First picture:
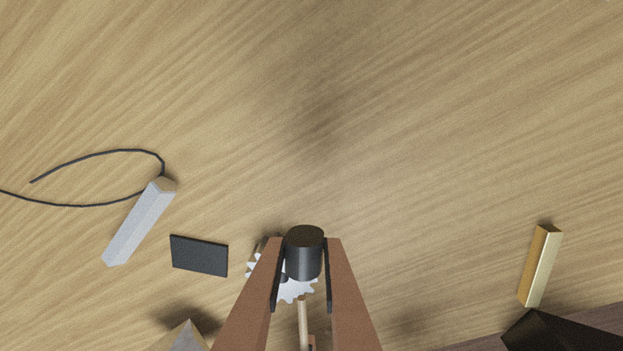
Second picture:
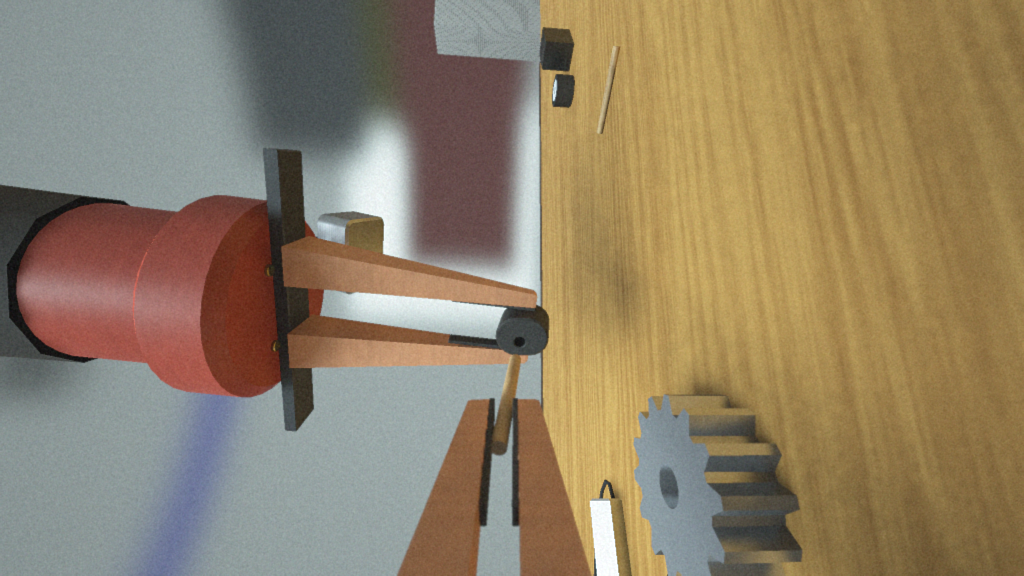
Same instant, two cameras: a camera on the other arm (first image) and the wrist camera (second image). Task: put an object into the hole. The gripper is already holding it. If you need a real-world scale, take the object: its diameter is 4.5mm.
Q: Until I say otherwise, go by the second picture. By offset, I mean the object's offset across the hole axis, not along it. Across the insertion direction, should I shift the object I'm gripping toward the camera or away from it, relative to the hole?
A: I should shift it away from the camera.

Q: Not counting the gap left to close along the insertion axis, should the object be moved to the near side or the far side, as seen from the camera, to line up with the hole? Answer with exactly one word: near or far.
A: far

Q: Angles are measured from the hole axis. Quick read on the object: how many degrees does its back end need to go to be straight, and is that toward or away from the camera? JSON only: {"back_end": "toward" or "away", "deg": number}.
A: {"back_end": "away", "deg": 4}
